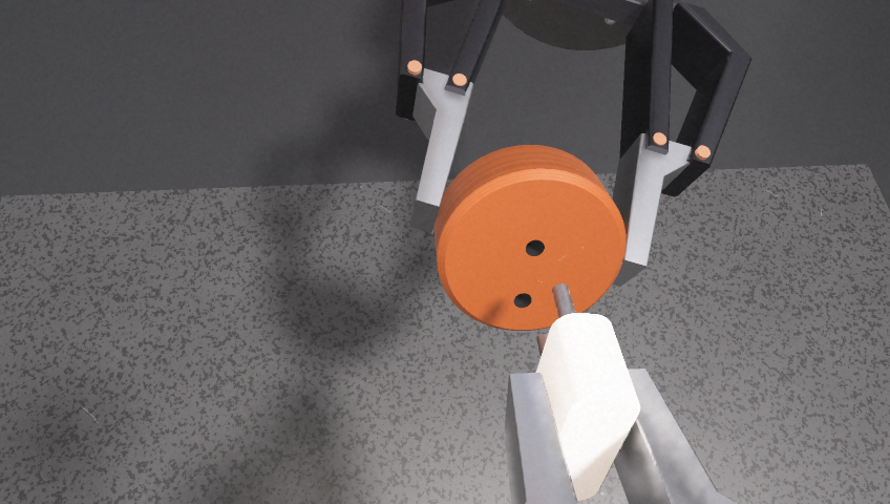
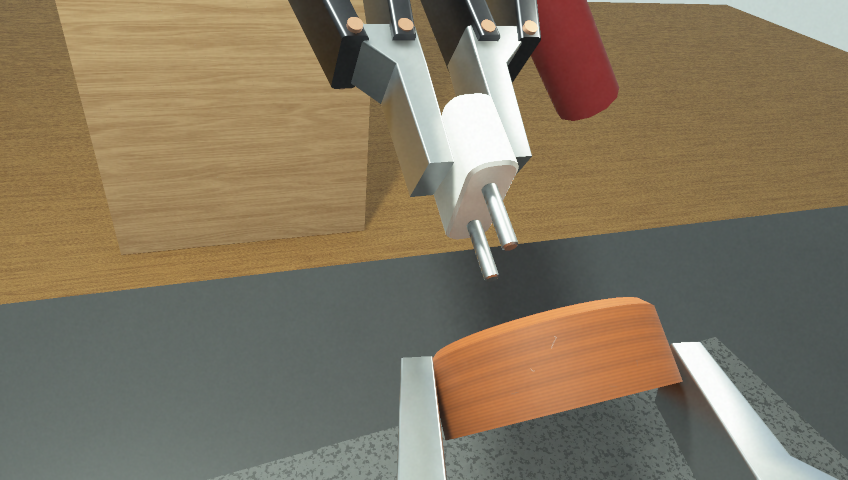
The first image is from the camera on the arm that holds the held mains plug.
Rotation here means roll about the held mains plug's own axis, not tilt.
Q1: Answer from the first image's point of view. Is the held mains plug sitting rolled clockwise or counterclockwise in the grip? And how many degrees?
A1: clockwise, 5.9°
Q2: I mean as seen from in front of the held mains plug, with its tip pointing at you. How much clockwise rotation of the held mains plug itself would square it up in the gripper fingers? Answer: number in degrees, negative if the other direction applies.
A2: +5.9
